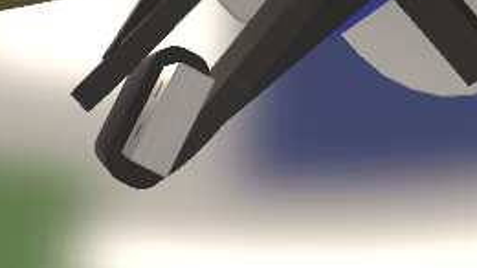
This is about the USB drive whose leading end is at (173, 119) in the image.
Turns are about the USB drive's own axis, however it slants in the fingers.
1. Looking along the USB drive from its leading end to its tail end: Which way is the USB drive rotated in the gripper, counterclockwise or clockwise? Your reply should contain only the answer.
Counterclockwise
